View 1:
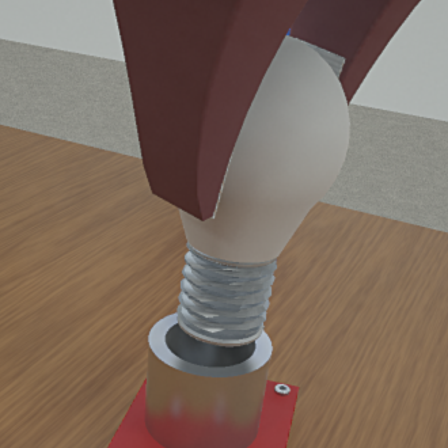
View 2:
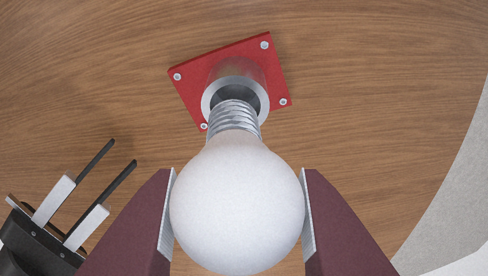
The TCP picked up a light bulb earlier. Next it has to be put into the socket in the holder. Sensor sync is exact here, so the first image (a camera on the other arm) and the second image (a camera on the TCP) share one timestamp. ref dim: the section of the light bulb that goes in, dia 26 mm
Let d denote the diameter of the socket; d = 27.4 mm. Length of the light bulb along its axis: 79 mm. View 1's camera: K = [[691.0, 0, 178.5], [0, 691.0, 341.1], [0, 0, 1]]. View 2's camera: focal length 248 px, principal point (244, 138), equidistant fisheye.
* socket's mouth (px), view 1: (210, 341)
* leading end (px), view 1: (219, 325)
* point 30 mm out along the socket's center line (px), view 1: (220, 249)
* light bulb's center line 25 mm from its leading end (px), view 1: (233, 245)
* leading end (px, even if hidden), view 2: (232, 119)
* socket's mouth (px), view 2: (235, 107)
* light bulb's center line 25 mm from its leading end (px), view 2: (234, 151)
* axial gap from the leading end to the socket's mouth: 0.72 cm
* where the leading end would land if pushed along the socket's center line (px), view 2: (233, 111)
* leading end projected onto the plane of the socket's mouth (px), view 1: (217, 346)
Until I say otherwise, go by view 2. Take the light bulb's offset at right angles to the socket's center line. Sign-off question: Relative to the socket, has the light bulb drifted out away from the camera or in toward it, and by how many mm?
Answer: Out away from the camera, 3.1 mm
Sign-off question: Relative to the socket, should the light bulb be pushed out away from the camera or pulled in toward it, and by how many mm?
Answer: In toward the camera, 3.1 mm
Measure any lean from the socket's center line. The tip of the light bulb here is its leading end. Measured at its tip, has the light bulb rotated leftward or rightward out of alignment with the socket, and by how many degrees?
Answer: Leftward, 3°
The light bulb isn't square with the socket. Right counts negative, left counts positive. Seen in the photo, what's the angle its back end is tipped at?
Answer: -3°
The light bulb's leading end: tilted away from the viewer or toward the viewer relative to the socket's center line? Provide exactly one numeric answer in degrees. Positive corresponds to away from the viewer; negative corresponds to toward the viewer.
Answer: -1
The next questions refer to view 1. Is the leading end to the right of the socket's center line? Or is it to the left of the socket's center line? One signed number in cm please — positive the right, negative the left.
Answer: 0.21
